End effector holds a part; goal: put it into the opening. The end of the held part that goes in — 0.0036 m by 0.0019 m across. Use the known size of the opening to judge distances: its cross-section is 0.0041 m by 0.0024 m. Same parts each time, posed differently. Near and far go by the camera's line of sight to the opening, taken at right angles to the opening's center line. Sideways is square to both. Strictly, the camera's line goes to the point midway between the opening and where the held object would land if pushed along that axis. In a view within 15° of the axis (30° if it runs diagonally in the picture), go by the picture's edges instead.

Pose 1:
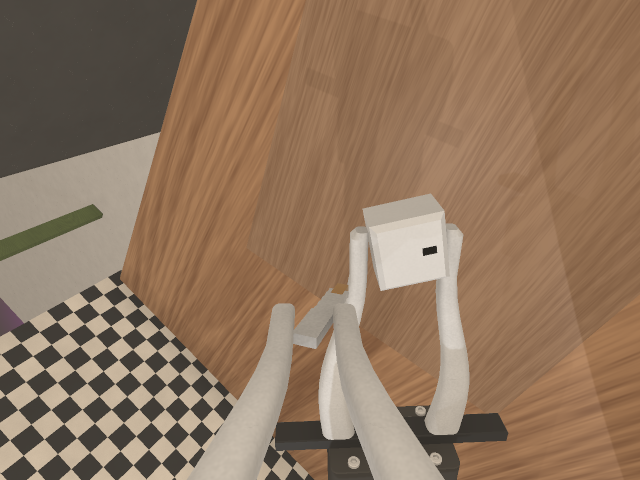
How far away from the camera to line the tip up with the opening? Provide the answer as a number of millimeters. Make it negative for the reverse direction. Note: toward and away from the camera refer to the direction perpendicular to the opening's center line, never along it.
0

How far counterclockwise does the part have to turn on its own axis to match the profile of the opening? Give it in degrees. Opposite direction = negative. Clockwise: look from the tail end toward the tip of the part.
14

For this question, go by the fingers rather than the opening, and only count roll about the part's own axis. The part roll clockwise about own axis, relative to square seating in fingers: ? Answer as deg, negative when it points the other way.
2

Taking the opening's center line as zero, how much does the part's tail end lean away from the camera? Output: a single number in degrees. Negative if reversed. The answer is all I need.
-18
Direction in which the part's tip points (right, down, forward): [0.34, -0.29, 0.89]

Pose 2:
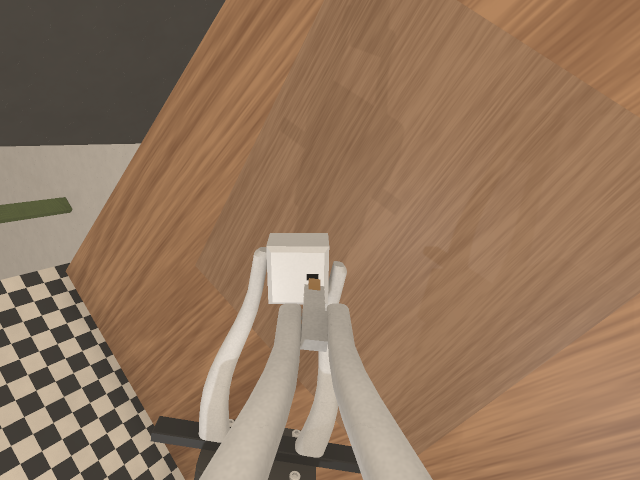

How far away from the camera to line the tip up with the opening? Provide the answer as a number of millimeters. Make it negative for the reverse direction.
9

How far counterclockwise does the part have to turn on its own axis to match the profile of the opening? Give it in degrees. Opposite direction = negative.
7

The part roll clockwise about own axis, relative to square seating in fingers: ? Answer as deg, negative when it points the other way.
7

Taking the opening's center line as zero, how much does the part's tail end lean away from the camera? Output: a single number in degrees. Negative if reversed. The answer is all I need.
0
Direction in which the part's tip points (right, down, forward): [0.00, -0.37, 0.93]

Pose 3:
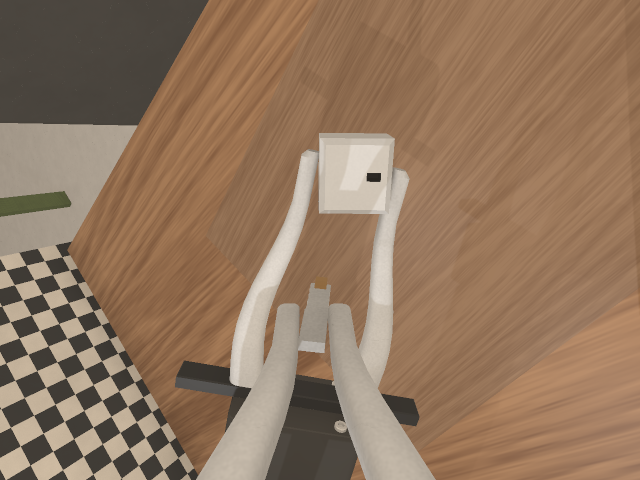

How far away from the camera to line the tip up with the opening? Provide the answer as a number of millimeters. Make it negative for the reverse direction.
-25

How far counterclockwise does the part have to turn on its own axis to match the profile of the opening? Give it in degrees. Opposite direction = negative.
3

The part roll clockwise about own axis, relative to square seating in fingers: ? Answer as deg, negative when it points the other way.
3

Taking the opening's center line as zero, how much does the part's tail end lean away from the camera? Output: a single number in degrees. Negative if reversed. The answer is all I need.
0
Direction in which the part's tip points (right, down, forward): [0.09, -0.40, 0.91]

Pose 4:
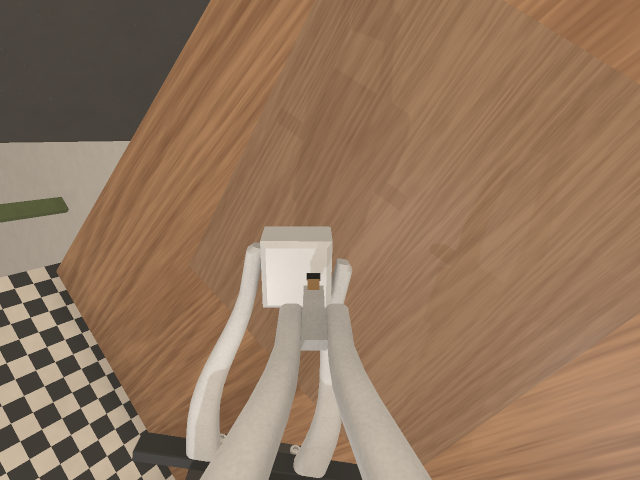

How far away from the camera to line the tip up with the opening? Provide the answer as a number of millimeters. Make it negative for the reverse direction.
0

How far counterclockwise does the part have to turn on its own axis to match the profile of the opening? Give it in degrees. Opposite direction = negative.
0

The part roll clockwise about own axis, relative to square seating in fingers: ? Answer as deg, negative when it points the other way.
0

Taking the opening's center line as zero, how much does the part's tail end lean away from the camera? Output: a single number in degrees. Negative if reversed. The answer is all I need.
0
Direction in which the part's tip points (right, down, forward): [-0.01, -0.37, 0.93]

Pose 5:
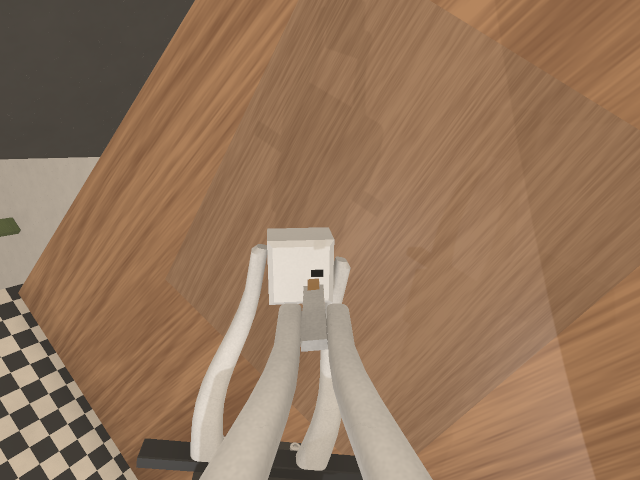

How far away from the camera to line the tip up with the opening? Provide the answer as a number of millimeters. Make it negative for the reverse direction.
3

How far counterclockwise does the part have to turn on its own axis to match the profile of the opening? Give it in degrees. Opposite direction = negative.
-6

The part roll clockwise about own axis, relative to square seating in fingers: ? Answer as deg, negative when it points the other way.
-6

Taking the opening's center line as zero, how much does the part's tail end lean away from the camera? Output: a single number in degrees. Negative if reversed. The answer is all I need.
1
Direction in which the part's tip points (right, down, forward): [-0.01, -0.37, 0.93]

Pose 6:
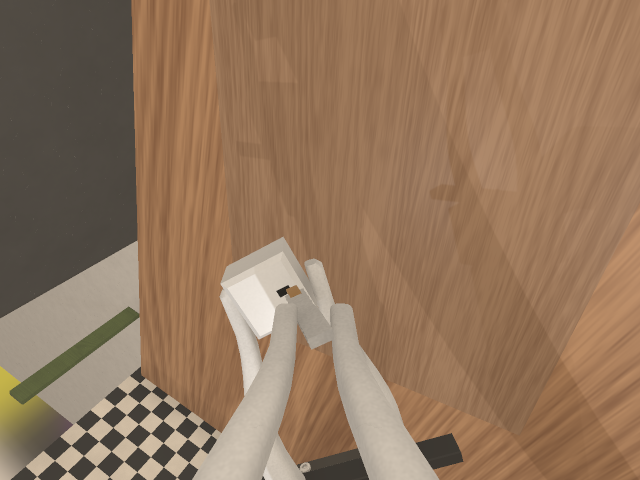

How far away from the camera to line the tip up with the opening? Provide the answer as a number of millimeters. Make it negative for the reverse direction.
2

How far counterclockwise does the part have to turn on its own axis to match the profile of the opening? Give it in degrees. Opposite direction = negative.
9

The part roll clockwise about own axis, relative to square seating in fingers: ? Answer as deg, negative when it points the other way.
-20

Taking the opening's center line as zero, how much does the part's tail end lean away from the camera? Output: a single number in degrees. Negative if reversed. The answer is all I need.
-6
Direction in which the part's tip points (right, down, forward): [-0.26, -0.25, 0.93]

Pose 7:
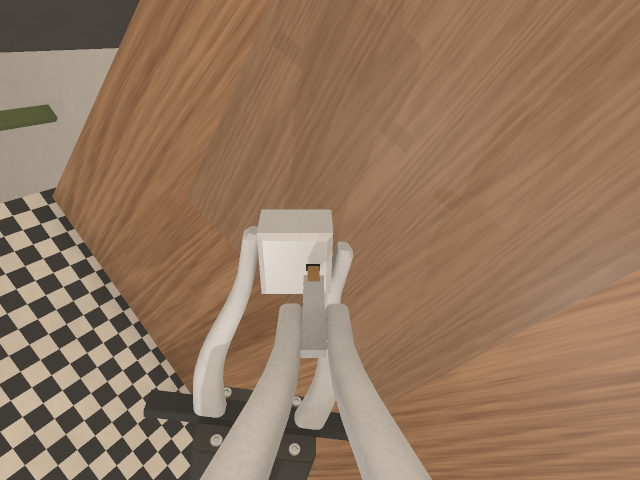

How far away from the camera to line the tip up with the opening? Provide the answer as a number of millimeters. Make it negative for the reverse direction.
0

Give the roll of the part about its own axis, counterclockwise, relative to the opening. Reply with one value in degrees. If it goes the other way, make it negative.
0

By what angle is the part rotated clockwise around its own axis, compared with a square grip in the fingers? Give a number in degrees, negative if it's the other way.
0

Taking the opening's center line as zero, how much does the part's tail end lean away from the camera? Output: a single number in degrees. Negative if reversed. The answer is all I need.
0
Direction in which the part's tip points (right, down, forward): [-0.01, -0.57, 0.82]

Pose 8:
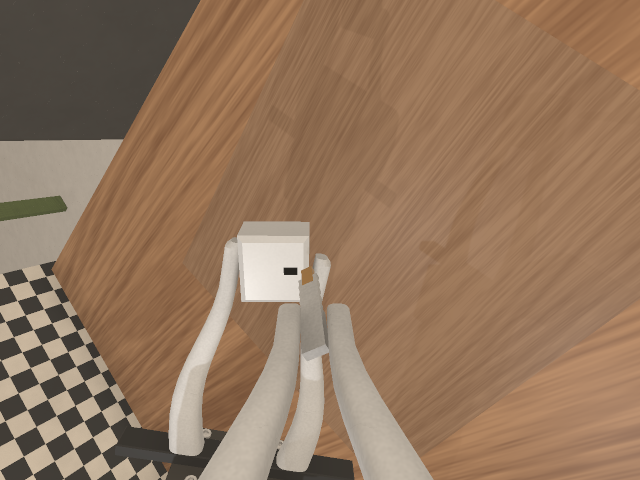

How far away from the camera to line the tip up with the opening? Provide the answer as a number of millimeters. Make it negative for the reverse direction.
3

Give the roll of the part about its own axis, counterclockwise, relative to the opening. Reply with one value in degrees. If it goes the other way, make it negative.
27

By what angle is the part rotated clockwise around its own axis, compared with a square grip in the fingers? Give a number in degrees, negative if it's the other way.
-27

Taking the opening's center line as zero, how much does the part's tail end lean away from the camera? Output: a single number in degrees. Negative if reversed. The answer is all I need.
11
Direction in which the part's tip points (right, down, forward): [-0.08, -0.54, 0.84]
